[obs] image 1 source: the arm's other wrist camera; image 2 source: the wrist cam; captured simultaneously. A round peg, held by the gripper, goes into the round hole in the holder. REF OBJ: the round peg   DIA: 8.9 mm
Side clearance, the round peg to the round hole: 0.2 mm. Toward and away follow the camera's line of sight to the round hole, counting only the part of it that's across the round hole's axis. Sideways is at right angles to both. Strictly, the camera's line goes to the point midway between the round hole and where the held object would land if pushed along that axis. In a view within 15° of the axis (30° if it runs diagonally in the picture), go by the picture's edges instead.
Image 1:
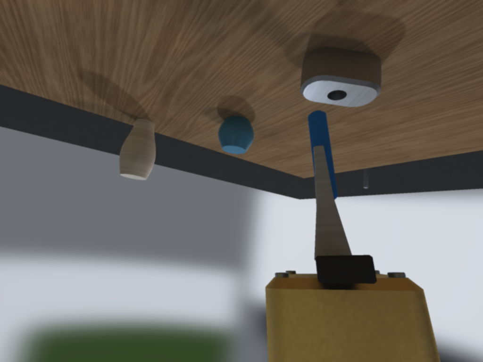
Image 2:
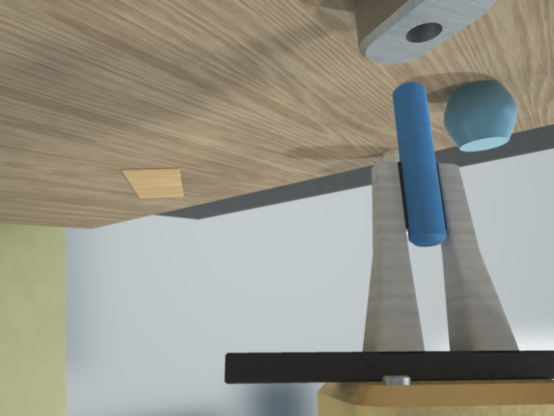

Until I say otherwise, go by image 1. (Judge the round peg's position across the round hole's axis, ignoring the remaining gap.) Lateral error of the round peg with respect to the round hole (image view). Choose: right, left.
Left
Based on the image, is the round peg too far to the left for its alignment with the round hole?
Yes
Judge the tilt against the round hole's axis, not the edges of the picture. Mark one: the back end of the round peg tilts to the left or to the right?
right
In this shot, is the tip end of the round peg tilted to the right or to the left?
It's tilted to the left.
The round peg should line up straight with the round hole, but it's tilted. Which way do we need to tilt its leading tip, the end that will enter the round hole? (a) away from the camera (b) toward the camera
b
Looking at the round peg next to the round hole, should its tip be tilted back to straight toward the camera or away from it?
Its tip should be tilted back toward the camera.
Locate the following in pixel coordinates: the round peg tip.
(316, 113)
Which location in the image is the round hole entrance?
(336, 95)
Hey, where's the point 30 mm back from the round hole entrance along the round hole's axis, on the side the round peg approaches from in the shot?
(334, 151)
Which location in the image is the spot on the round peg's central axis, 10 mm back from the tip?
(318, 131)
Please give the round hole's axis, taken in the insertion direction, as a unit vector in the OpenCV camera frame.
[0.12, -0.97, 0.20]
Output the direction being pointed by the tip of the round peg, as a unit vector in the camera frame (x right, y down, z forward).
[-0.01, -0.94, 0.33]
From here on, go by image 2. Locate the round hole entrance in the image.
(423, 33)
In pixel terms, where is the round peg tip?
(408, 88)
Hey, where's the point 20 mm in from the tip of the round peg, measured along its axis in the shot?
(416, 153)
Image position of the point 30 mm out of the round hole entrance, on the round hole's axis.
(439, 143)
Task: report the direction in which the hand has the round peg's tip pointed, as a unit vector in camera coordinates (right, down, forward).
[-0.01, -0.94, 0.33]
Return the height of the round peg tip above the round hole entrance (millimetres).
10.9 mm
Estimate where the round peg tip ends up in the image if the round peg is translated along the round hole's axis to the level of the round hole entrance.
(403, 51)
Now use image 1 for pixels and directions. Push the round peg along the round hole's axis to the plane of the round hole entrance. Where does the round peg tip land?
(317, 94)
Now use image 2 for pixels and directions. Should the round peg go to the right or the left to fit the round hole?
It should go to the right.
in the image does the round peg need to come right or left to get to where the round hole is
right
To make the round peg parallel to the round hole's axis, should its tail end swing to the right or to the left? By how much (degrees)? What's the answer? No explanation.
right, 0.1 deg
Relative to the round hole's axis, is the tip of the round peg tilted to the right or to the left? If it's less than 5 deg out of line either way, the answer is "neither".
neither
